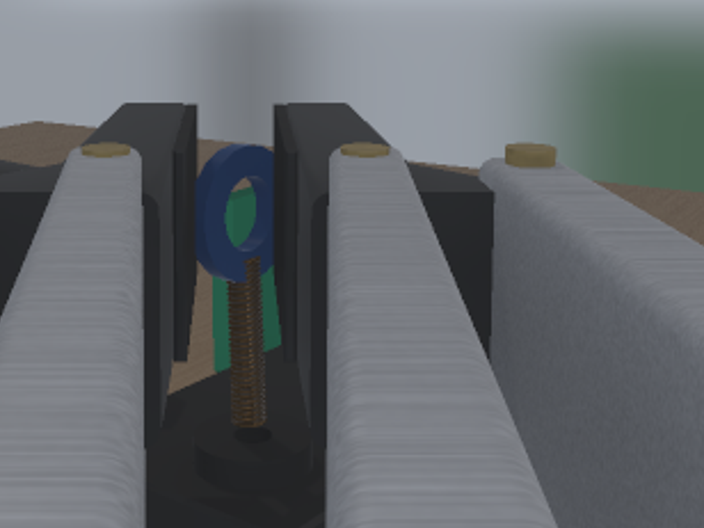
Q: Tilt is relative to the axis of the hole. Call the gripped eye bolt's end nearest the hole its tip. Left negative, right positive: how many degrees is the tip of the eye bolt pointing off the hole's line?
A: 2°
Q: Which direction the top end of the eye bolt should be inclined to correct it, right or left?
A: It should be inclined to the right.
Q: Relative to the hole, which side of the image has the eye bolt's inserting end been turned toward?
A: Right
